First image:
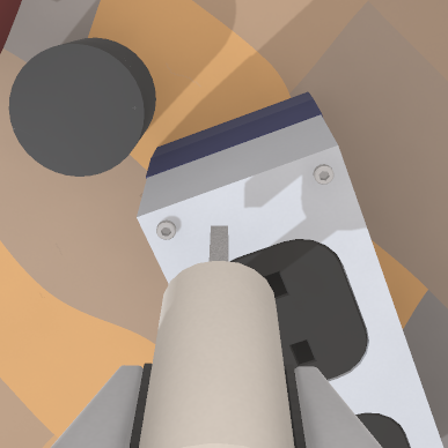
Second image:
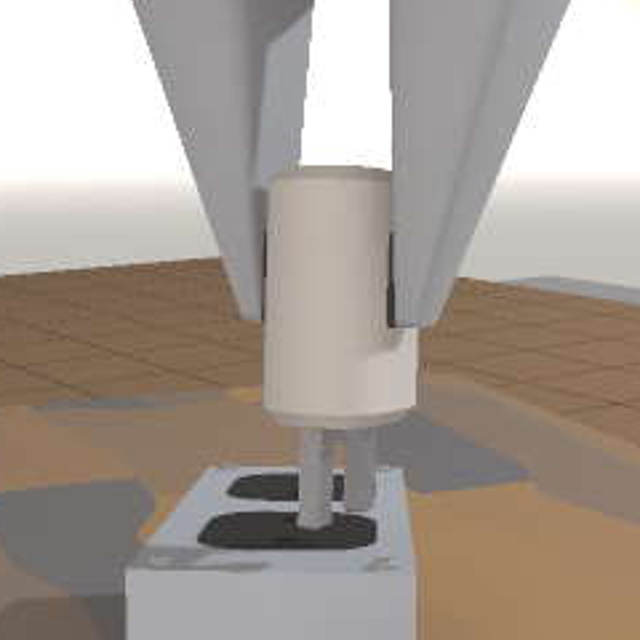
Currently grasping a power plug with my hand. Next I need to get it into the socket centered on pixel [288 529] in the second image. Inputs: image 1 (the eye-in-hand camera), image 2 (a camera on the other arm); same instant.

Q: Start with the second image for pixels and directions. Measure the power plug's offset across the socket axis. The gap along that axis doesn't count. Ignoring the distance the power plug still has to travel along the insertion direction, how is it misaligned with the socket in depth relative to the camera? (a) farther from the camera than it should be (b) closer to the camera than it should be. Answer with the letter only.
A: b
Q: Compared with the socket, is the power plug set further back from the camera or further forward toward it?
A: Further forward
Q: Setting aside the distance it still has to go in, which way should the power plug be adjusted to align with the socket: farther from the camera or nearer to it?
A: Farther
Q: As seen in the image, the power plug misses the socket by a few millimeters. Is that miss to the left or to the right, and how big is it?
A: To the right, 9.4 mm
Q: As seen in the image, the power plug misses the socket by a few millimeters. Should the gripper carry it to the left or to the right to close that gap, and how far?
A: To the left, 9.4 mm
